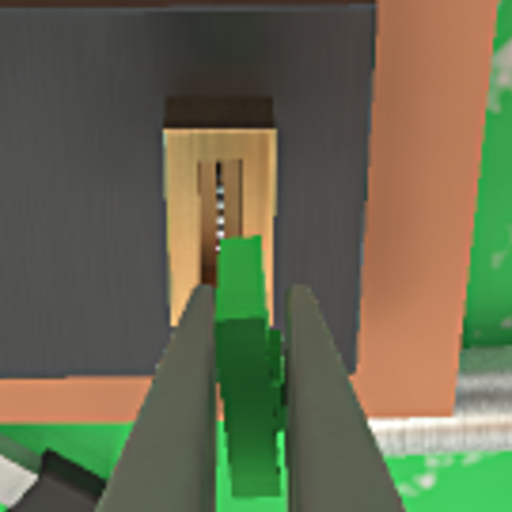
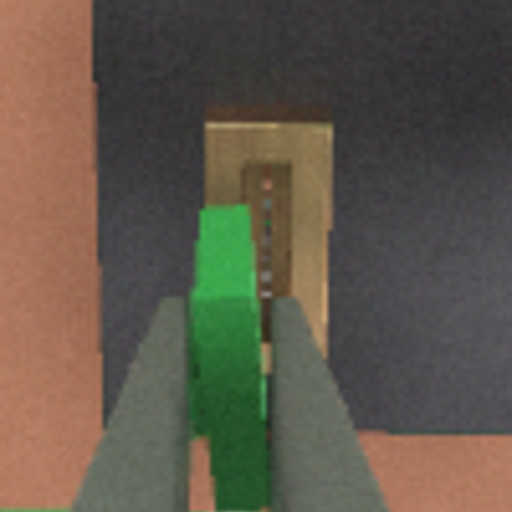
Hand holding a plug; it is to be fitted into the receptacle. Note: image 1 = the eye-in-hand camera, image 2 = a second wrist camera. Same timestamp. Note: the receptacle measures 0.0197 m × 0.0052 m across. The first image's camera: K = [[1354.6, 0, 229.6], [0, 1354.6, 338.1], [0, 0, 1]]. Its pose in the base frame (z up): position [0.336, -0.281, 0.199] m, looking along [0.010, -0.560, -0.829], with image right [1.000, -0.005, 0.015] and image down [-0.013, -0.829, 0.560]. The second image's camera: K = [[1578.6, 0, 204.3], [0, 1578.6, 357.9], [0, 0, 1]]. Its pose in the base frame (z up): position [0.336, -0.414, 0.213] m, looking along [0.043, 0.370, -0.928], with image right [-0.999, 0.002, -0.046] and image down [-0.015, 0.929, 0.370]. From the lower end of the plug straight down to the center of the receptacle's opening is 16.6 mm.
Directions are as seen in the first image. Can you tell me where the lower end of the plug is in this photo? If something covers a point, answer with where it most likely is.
[248, 313]

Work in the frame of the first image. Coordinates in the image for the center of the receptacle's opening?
[220, 233]

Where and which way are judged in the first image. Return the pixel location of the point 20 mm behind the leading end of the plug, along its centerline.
[247, 404]

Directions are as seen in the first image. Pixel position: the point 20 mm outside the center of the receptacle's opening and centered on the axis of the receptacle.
[222, 324]

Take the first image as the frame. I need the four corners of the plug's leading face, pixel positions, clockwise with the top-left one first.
[219, 237], [261, 234], [275, 385], [236, 388]

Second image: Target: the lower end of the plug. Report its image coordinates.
[233, 298]

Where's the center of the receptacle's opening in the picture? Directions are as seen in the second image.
[266, 253]

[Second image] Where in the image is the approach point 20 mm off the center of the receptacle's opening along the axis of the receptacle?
[264, 320]

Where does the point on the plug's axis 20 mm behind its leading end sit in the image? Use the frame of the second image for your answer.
[233, 401]

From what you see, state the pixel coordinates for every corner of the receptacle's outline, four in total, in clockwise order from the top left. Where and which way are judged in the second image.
[241, 161], [293, 162], [289, 342], [240, 341]

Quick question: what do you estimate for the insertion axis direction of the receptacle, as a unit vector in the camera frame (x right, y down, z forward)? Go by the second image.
[0.05, -0.37, 0.93]

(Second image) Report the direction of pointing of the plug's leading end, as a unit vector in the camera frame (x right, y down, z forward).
[0.02, -0.47, 0.88]

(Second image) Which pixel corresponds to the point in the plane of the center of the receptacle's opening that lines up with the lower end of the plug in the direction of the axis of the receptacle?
[238, 245]

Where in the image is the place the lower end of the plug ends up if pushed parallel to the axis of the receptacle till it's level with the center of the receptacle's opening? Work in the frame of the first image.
[244, 239]

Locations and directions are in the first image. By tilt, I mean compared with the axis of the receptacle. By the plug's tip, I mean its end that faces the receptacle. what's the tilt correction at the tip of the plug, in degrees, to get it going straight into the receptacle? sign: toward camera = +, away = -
+6°

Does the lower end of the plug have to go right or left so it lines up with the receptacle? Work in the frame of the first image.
Left

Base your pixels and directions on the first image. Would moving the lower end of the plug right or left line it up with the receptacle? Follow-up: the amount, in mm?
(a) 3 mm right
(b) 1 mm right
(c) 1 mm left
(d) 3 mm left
d

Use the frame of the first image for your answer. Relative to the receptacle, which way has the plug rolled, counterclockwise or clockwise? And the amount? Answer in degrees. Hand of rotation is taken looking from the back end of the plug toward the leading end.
Counterclockwise, 5°

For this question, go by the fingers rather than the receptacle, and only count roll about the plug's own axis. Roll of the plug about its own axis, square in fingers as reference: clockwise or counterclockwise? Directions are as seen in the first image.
Counterclockwise
